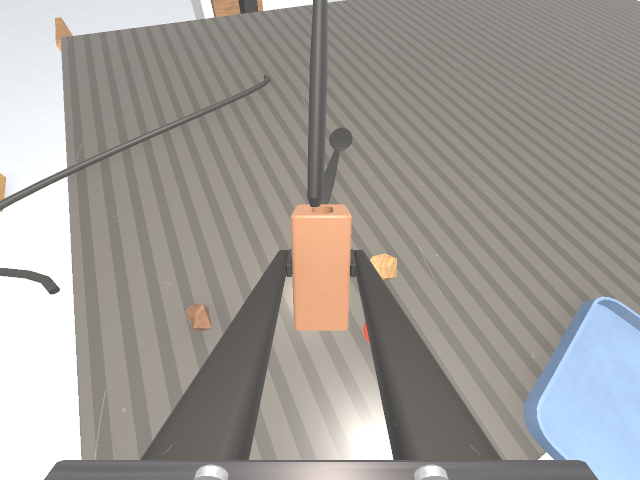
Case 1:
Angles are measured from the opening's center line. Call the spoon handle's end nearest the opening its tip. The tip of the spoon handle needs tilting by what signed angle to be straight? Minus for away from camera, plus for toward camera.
-4.5°
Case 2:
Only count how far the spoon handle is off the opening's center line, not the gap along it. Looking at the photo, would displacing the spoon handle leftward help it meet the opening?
No
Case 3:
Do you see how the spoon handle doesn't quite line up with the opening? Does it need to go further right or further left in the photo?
It needs to go further right.
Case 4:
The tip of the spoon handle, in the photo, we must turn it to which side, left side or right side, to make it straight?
right
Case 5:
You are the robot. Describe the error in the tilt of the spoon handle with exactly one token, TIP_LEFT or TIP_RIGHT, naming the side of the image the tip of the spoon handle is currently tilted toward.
TIP_LEFT
